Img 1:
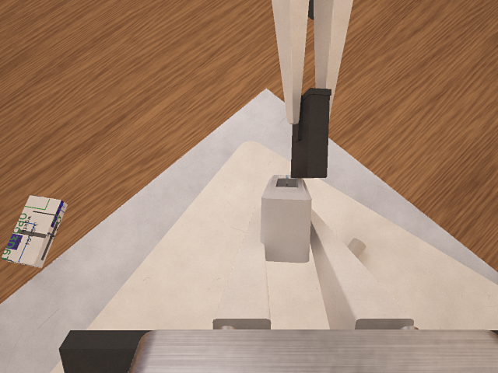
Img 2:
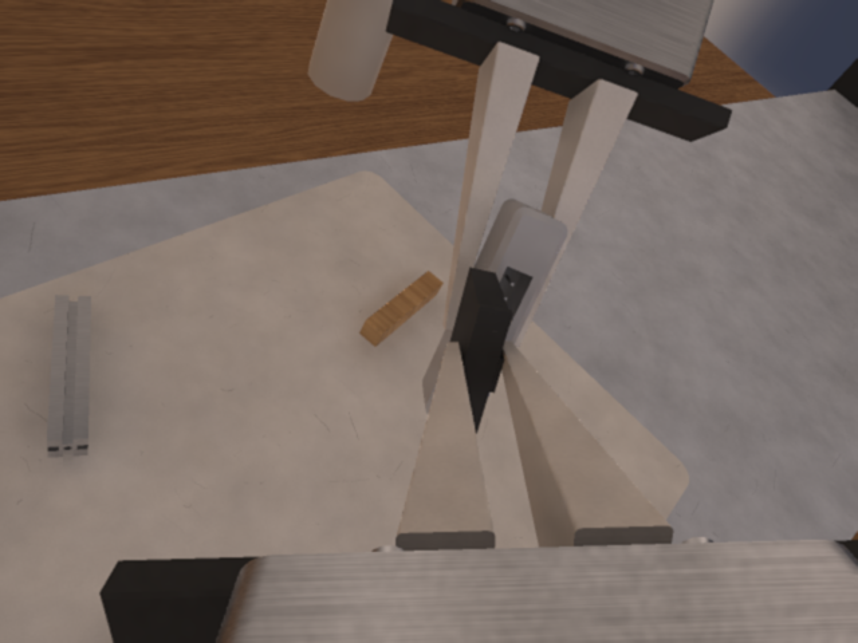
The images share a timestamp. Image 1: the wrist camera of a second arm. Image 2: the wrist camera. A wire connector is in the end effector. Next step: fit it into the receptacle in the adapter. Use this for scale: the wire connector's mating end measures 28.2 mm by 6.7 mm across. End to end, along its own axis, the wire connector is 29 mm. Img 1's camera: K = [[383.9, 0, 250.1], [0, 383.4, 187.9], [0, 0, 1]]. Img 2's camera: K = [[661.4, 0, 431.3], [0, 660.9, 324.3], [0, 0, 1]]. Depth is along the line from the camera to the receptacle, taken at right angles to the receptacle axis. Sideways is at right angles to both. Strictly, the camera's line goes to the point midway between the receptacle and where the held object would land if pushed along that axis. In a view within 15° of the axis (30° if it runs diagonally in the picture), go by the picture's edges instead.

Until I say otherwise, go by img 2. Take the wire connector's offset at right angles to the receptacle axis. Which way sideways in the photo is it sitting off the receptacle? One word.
left
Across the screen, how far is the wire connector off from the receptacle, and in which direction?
6 mm to the left
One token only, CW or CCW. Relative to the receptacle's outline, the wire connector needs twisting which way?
CW
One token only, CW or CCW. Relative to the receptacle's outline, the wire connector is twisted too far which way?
CCW
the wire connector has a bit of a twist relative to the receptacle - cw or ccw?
ccw
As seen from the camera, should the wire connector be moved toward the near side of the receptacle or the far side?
far
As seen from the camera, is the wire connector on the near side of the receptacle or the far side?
near
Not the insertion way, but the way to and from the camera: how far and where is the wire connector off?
4 mm too close to the camera
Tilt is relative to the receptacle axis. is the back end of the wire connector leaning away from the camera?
yes
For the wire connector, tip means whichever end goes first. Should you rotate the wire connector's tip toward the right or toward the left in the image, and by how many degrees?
Toward the left, 5°
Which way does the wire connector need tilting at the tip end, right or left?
Left
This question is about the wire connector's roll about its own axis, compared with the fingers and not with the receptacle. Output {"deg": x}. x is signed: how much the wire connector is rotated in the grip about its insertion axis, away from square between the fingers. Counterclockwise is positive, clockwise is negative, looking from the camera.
{"deg": -14}
